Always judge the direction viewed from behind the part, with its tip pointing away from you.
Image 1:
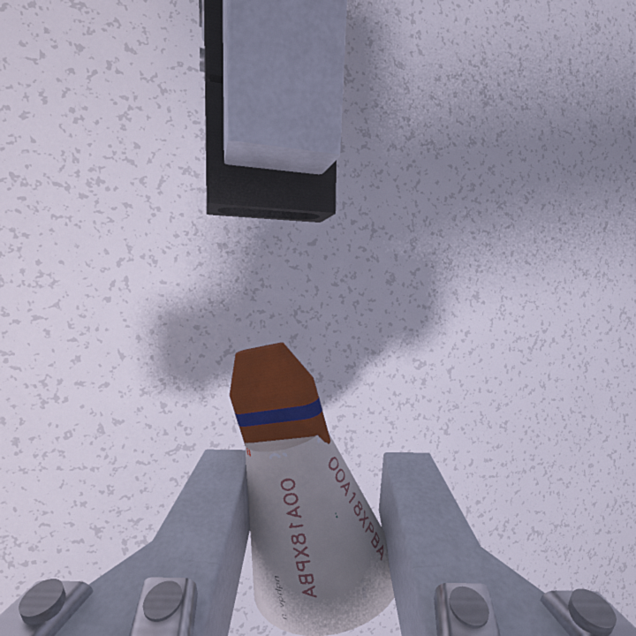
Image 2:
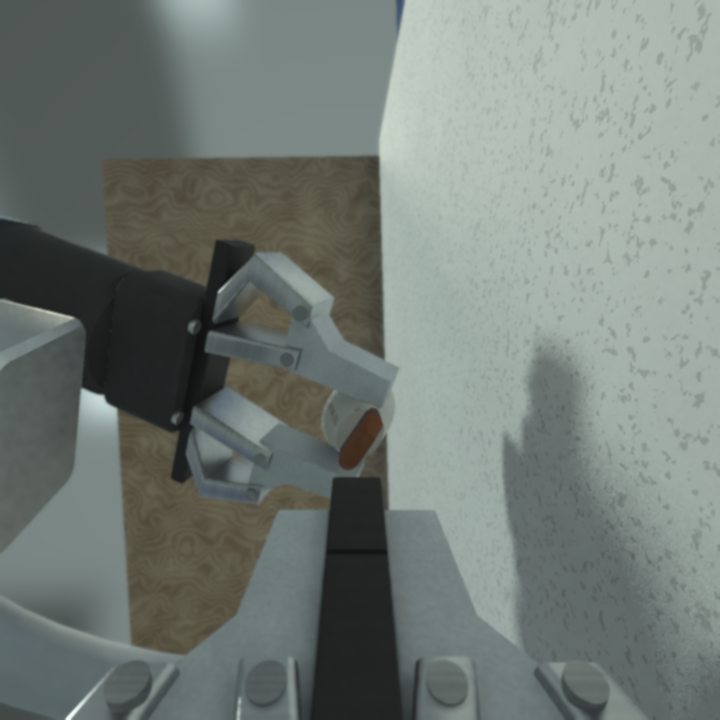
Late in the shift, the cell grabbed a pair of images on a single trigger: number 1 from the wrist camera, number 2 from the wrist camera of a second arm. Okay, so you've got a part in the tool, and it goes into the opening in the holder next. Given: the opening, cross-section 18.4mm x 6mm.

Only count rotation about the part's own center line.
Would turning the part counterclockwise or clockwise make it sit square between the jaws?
Clockwise
